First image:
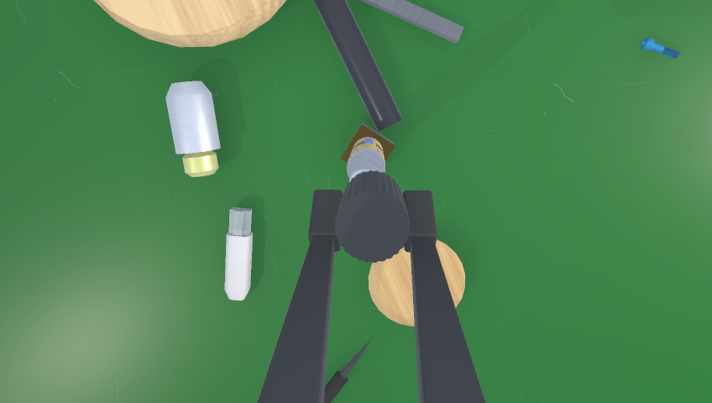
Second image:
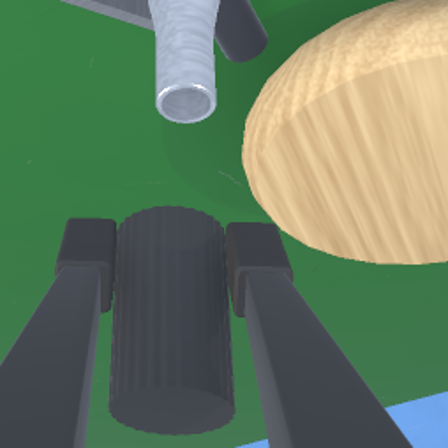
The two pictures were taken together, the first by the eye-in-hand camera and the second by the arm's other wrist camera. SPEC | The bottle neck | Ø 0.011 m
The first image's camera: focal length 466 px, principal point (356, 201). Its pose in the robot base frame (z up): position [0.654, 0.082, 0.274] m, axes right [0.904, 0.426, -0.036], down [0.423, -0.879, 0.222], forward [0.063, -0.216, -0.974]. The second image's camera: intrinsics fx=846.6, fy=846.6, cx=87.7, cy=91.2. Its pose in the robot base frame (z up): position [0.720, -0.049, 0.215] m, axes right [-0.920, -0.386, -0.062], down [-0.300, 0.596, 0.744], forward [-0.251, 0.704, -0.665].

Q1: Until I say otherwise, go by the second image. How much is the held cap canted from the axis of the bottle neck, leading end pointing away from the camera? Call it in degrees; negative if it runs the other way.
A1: 0
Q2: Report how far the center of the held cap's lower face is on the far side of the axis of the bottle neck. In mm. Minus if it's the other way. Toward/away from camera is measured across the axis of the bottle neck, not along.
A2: 0.5
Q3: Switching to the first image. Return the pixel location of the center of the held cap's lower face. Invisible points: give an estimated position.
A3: (372, 200)
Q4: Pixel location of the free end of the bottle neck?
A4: (364, 184)
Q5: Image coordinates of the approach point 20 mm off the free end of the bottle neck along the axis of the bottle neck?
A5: (363, 196)
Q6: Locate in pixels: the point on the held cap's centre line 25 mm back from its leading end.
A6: (372, 223)
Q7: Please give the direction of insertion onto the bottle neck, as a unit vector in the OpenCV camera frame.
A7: [0.04, -0.22, 0.97]
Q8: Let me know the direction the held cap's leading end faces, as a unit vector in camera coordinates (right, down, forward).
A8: [0.04, -0.22, 0.97]
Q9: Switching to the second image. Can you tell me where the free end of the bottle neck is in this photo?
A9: (186, 104)
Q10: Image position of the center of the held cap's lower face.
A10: (170, 236)
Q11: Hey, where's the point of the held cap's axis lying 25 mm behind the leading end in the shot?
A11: (171, 387)
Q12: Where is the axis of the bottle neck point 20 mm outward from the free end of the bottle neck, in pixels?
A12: (187, 195)
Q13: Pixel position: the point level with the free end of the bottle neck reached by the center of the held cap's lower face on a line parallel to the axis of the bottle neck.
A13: (170, 106)
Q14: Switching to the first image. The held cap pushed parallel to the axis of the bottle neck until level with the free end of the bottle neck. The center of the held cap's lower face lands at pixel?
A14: (372, 182)
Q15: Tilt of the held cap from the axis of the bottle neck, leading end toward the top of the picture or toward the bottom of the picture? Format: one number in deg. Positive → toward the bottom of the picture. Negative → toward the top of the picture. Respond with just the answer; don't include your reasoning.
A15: 0
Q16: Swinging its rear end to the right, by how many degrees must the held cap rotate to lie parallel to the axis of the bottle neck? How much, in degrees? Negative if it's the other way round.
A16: 0
